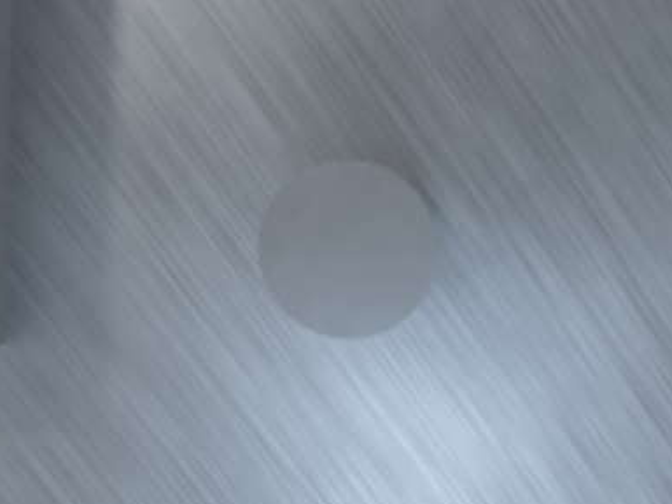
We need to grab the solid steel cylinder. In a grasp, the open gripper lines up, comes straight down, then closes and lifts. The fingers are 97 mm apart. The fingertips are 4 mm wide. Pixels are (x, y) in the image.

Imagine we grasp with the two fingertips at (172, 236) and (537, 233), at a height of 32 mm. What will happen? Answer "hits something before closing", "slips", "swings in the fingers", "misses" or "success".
success
